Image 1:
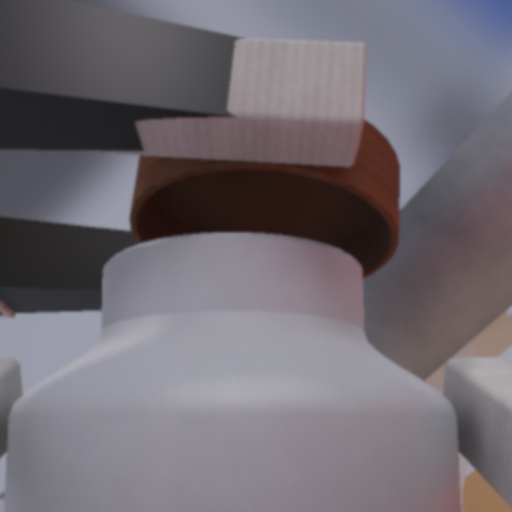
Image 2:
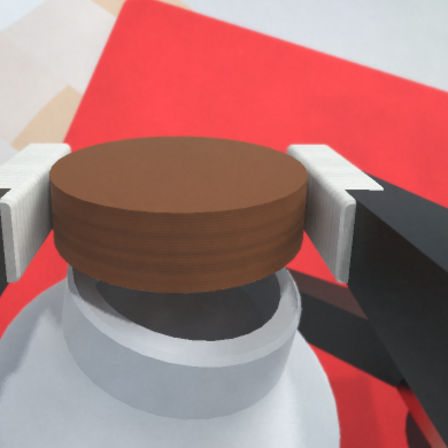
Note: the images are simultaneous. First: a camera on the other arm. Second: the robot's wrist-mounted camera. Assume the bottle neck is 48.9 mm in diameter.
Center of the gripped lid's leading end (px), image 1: x=261, y=243
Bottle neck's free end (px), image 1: x=232, y=273
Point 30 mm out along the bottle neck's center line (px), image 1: x=232, y=126
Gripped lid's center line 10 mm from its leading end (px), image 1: x=266, y=198
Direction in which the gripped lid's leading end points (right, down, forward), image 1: [-0.10, 0.96, -0.27]
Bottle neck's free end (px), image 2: x=186, y=268
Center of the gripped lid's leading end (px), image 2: x=178, y=224
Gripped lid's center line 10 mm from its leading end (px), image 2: x=178, y=181
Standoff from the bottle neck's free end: 7 mm
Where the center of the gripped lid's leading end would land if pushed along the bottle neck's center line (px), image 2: x=173, y=251
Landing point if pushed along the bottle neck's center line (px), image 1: x=262, y=276
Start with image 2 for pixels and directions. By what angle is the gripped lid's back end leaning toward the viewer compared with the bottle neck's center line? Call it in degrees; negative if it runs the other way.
-4
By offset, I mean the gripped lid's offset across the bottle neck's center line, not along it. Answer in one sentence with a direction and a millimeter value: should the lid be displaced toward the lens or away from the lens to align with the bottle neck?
It should be displaced 5 mm toward the lens.
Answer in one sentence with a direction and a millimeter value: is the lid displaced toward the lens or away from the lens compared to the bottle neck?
It is displaced 5 mm away from the lens.
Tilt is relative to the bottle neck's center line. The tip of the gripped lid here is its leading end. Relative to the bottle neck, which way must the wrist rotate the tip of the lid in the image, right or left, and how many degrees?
Left, 9 degrees
